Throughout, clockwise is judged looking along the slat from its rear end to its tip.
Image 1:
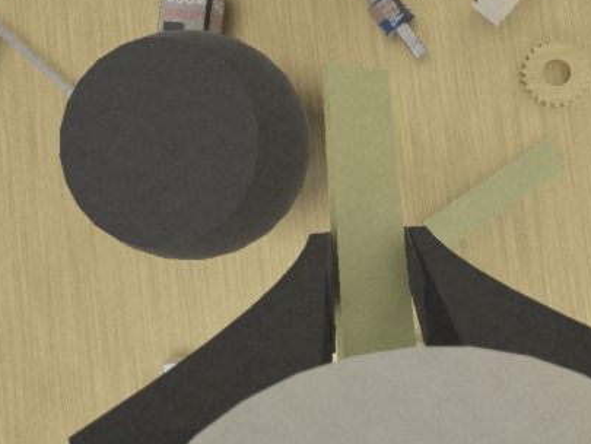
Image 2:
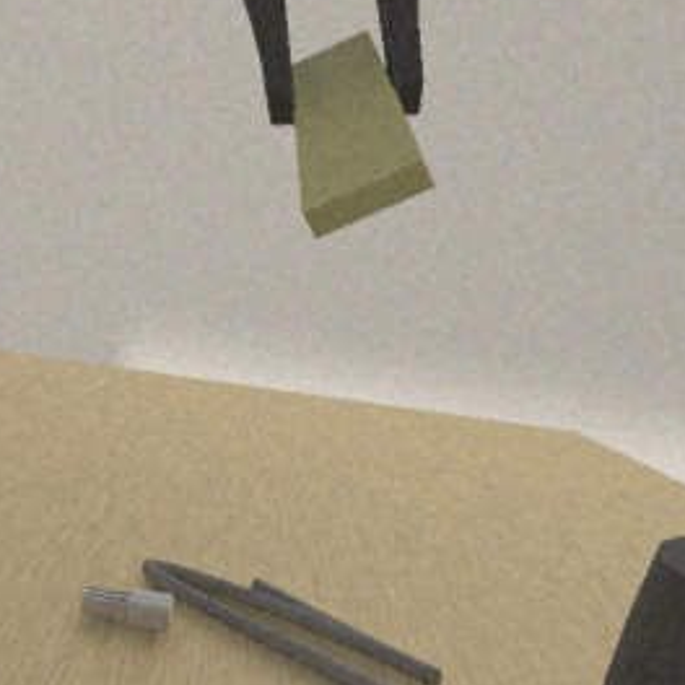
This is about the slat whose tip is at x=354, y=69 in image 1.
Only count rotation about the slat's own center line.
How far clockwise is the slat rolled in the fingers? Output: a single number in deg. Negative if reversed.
20.9

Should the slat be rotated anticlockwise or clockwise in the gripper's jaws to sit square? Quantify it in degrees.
20.9° anticlockwise
